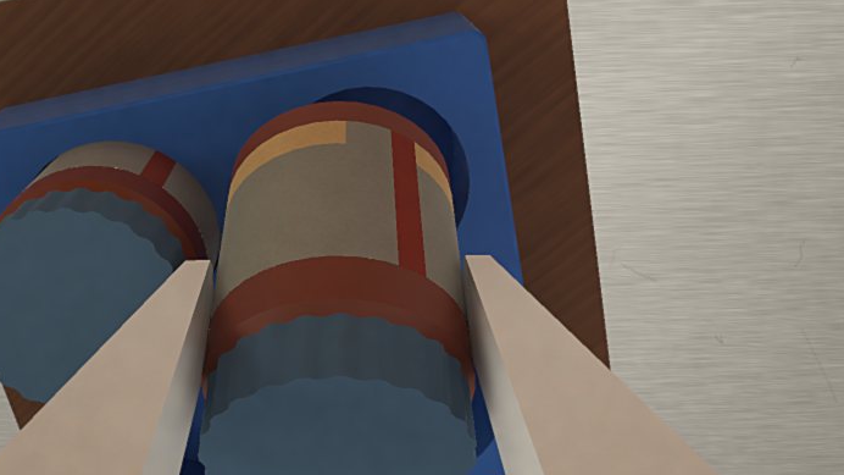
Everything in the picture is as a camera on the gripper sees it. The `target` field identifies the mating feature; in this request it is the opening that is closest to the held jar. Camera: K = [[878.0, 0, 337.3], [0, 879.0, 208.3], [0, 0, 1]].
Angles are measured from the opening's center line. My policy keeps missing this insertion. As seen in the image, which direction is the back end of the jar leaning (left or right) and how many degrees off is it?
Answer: Left, 3 degrees
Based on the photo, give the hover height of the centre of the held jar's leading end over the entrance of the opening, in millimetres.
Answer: 15.0 mm
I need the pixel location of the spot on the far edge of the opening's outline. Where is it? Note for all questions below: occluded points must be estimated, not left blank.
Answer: (375, 279)
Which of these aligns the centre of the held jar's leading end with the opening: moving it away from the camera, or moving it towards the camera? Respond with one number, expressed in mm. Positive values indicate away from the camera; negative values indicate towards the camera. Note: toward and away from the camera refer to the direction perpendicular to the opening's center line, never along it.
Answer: 6.3
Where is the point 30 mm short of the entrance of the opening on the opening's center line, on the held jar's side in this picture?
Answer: (373, 233)
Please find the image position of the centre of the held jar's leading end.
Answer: (340, 184)
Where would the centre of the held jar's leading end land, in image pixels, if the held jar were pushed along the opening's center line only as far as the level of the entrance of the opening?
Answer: (339, 164)
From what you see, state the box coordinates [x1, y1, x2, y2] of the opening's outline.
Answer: [266, 87, 469, 280]
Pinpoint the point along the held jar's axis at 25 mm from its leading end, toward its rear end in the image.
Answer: (339, 266)
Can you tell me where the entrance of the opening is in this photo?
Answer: (367, 187)
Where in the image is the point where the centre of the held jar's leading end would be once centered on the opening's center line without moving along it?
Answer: (370, 208)
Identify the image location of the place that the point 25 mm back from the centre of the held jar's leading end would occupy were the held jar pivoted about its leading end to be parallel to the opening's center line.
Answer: (342, 225)
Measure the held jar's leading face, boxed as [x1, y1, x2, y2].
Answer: [242, 104, 439, 254]
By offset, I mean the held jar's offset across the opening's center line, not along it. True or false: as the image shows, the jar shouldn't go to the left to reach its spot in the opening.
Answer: True
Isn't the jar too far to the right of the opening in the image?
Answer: No
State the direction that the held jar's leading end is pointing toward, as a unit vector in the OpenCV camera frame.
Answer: [0.01, -0.67, 0.74]
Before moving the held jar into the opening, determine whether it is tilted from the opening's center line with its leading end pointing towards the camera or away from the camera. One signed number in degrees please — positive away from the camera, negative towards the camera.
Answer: -22
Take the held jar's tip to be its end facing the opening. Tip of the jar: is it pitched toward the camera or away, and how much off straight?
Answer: Toward, 22°
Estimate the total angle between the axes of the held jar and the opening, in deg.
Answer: 22°
